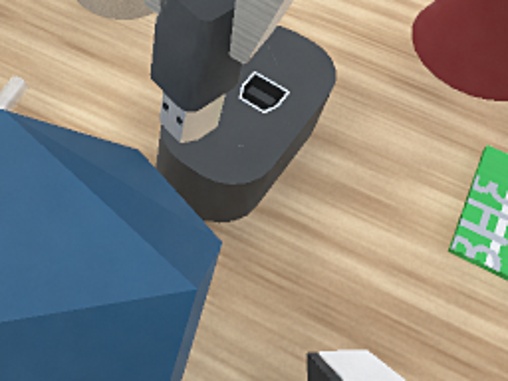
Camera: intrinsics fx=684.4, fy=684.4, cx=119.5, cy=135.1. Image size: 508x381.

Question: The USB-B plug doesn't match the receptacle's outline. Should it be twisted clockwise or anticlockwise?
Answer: anticlockwise

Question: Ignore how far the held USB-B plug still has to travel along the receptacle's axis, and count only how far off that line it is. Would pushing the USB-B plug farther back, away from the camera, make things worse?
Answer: No

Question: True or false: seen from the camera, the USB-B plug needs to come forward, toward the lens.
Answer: False

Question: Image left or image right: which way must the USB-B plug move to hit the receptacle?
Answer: Image right
